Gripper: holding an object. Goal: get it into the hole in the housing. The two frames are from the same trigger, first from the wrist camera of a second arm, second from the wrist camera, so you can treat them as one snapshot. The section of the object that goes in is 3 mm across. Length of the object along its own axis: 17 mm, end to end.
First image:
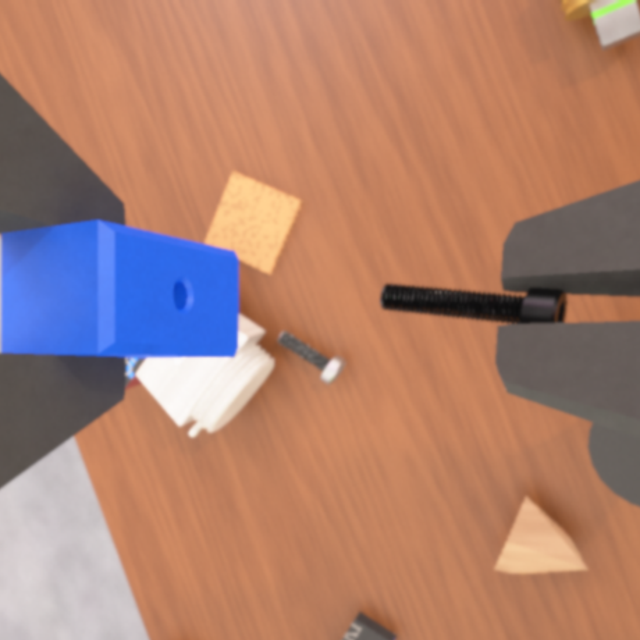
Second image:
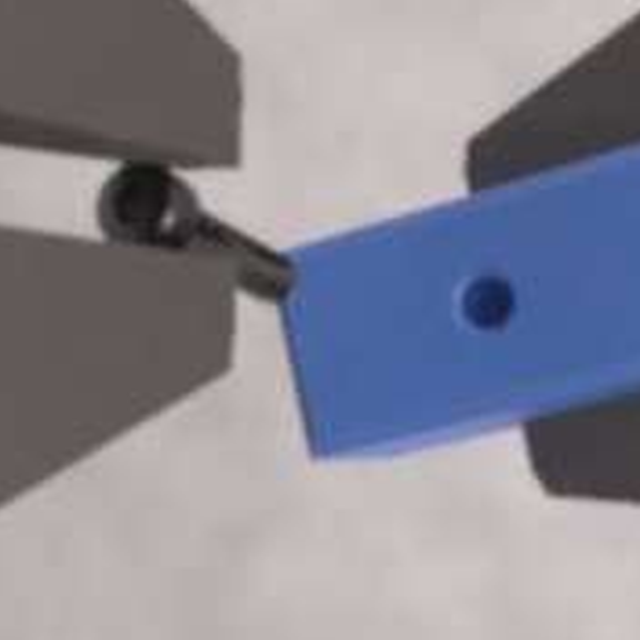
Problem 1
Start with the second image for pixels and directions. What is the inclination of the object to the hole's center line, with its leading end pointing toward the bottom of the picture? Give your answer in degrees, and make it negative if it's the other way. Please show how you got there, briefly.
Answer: Leading end at [274, 280]
10 mm back along its center line: [197, 237]
If it were straight, that would be at [194, 268]
The difference has a component of 30.8 px toward the top of the picture
At about 19.16 px/mm, that's 30.8 / 19.16 = 1.6 mm
Its back end leans asin(1.6 / 10) = 9° that way, so its leading end points toward the bottom of the picture
Answer: 9

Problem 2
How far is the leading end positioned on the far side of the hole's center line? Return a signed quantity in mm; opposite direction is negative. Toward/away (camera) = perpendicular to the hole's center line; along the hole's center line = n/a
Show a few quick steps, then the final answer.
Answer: The second image: leading end at [274, 280], hole at [483, 302]
The first image: leading end at [385, 296], hole at [183, 295]
Let g be the gap along the axis, d the offset away from the second image's camera, and s the offset downward in the second image
s ≈ 0.5 mm
In the second image it looks 11.7 mm out along the axis: 0.34 g + 0.94 d = 11.7
In the first image it looks 21.7 mm out along the axis: 0.84 g + 0.47 d + 0.26 s = 21.7
Solving: g = 23.5 mm, d = 4.0 mm
Answer: 4.0

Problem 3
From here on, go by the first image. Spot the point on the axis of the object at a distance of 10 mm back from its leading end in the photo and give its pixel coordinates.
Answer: [481, 306]

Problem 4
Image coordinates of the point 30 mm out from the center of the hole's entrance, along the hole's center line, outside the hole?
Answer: [438, 278]

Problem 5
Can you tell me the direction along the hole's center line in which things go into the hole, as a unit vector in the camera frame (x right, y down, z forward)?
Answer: [-0.79, 0.00, 0.61]

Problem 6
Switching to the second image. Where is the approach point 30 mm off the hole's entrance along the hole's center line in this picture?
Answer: [292, 273]

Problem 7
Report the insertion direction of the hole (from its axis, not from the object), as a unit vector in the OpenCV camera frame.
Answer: [0.47, 0.01, 0.88]

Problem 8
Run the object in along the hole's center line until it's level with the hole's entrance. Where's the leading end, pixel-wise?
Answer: [423, 301]

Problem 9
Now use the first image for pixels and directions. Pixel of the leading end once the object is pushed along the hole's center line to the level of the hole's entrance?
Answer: [200, 306]
